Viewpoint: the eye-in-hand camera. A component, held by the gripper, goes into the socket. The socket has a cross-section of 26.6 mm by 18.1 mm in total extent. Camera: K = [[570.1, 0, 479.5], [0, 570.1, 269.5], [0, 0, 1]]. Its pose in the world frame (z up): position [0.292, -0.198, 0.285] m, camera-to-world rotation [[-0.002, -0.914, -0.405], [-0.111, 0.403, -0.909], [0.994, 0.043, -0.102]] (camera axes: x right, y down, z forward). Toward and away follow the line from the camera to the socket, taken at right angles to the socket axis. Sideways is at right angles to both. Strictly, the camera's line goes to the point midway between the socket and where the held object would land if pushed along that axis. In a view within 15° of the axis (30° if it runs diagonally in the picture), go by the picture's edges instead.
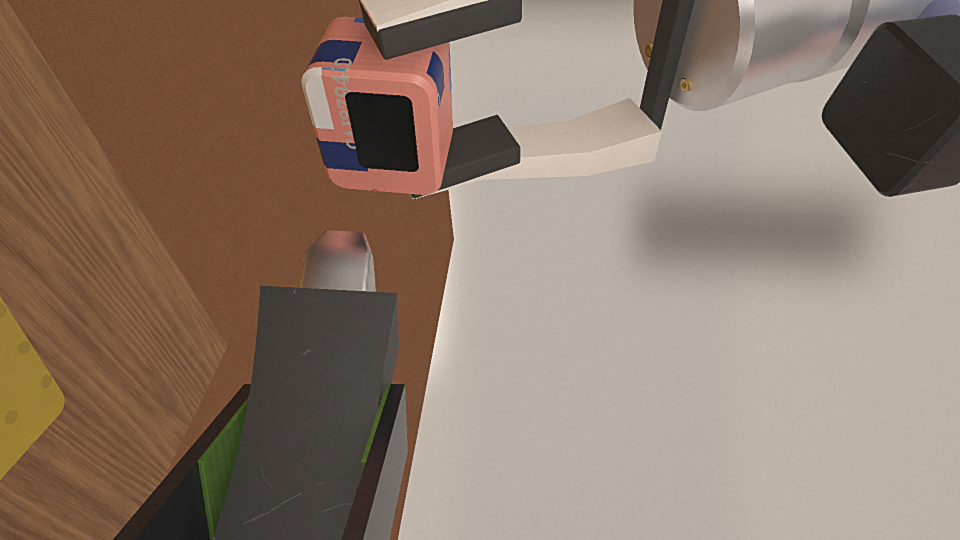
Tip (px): (347, 247)
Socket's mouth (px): (383, 134)
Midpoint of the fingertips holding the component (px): (328, 416)
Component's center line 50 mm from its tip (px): (321, 425)
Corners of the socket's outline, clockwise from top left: (343, 91), (411, 96), (419, 172), (359, 167)
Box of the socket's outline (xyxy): [343, 91, 419, 172]
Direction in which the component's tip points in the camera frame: [0.00, -0.85, 0.52]
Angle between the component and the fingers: 43 degrees
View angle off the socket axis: 42 degrees
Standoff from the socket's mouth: 2.53 cm
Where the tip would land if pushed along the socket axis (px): (367, 185)
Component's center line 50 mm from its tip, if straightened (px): (291, 415)
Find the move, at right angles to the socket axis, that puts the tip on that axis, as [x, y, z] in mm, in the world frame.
[17.4, 9.5, 8.8]
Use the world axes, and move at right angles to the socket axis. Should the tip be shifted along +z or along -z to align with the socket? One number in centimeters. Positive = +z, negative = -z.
0.88
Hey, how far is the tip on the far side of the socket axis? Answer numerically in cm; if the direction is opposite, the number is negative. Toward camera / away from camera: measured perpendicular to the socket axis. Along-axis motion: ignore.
2.17
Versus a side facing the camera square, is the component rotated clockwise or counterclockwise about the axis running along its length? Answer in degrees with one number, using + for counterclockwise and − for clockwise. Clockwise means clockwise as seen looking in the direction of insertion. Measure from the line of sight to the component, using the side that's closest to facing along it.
9
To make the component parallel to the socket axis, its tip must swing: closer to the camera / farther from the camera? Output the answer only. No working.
Farther
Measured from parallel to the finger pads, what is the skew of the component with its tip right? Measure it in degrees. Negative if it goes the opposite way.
0
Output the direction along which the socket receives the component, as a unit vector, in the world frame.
[0.47, -0.88, 0.01]
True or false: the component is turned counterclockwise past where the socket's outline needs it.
False
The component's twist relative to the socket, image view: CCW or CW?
CW
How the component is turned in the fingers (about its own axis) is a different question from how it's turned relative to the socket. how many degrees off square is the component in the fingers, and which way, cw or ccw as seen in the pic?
6° cw
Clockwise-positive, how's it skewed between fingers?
+6°
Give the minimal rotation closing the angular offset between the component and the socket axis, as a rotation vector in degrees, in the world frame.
[-5, -3, -7]
